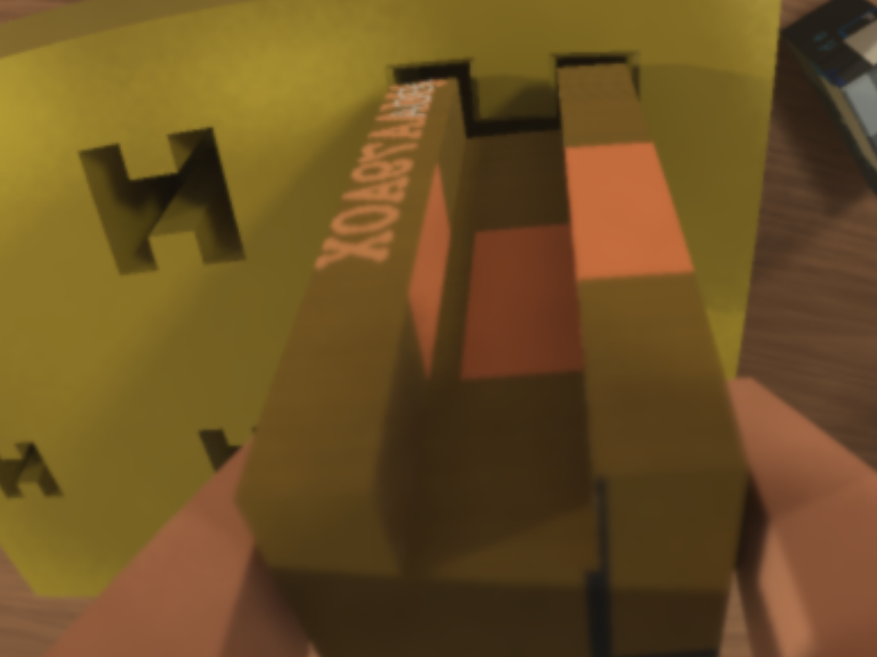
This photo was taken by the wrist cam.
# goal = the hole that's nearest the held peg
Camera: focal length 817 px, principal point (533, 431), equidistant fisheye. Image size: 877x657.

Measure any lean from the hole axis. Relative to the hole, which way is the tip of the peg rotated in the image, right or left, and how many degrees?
Right, 2 degrees

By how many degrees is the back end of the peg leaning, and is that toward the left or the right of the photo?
2°, toward the left.

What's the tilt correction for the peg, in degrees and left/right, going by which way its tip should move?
2° left

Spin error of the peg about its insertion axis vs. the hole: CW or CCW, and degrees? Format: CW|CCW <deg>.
CCW 3

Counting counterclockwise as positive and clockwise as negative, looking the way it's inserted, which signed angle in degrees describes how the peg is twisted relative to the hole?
3°

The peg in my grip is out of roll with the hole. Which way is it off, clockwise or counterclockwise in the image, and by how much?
Counterclockwise, by 3°.
